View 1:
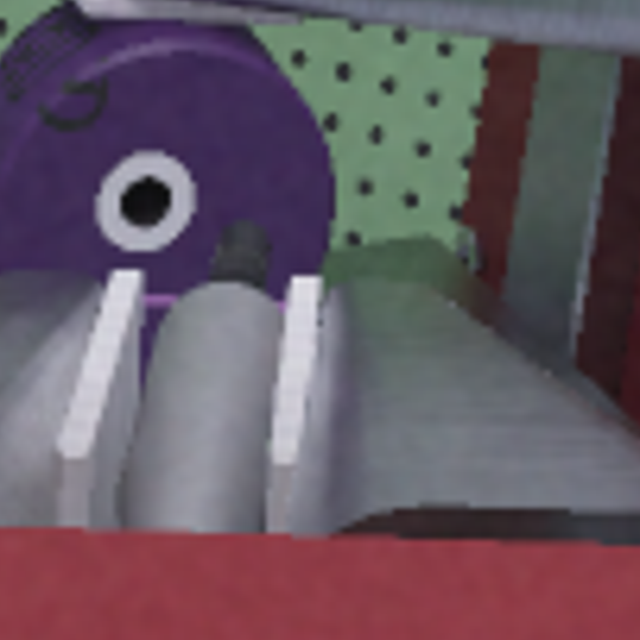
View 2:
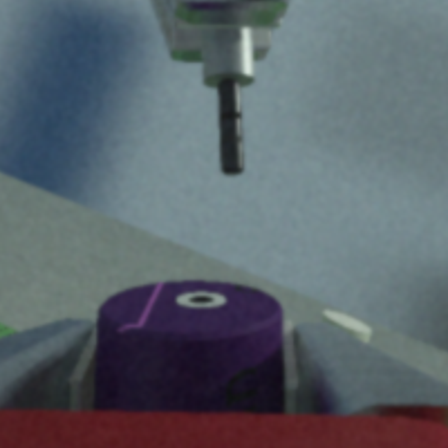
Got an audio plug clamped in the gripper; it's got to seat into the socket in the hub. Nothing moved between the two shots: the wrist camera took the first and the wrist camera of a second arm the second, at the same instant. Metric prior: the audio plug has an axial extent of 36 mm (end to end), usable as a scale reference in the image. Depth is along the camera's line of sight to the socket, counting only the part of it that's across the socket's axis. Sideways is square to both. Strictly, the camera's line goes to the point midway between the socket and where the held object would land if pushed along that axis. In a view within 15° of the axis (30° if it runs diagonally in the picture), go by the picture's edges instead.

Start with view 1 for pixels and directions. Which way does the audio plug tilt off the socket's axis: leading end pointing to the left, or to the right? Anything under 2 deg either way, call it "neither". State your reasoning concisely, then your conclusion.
Leading end at [244, 244]
30 mm back along its center line: [195, 512]
If it were straight, that would be at [380, 492]
The difference has a component of 177.0 px to the left
At about 21.33 px/mm, that's 177.0 / 21.33 = 8.3 mm
Its tail end leans asin(8.3 / 30) = 16° that way, so its leading end points to the right
So: Right
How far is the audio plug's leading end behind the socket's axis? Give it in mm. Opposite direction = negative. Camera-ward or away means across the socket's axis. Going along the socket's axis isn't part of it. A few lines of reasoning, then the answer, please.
View 1: leading end at [244, 244], socket at [146, 202]
View 2: leading end at [232, 173], socket at [201, 299]
Let g be the gap along the axis, d the offset away from view 1's camera, and s the offset to the right in view 1
s ≈ 4.5 mm
In view 1 it looks 5.3 mm out along the axis: 0.41 g + 0.91 d - 0.03 s = 5.3
In view 2 it looks 16.5 mm out along the axis: 0.96 g - 0.14 d - 0.23 s = 16.5
Solving: g = 18.0 mm, d = -2.1 mm
So: -2.1
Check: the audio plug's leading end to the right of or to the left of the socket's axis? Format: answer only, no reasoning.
Right
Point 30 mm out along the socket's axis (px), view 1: [238, 404]
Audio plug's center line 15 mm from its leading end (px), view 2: [228, 75]
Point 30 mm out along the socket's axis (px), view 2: [204, 89]
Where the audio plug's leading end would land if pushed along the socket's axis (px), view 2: [231, 305]
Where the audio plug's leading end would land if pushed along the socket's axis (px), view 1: [189, 143]
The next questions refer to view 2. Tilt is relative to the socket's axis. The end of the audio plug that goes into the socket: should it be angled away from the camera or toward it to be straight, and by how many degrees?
Away from the camera, 17°
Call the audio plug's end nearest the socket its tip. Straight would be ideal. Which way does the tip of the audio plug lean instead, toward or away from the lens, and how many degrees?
Toward the lens, 17°
